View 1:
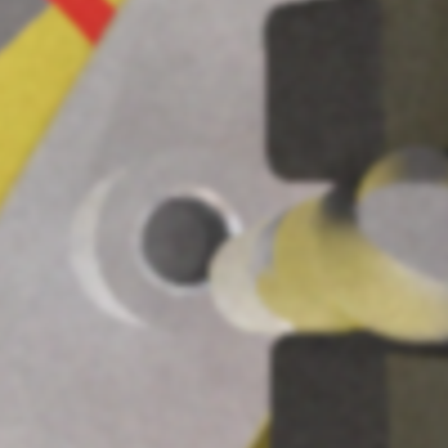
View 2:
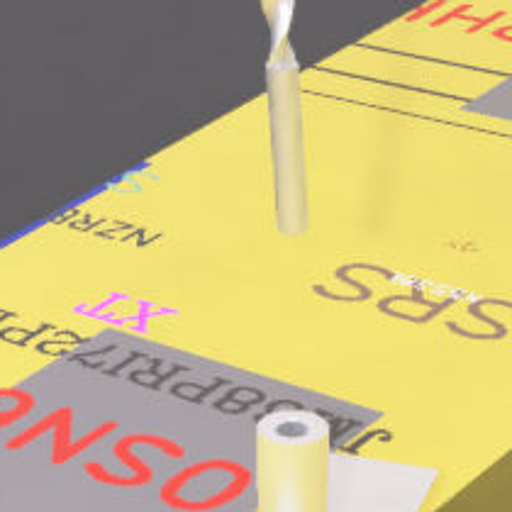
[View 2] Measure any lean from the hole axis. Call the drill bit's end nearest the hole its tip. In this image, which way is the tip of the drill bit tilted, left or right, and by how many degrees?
Right, 3 degrees
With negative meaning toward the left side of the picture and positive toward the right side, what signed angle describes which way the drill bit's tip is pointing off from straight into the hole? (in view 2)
+3°
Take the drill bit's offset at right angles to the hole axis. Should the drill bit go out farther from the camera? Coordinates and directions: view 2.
Yes
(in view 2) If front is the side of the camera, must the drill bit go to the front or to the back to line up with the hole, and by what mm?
To the back, 3 mm.
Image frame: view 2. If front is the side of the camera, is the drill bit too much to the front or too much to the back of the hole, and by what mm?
Too much to the front, 3 mm.
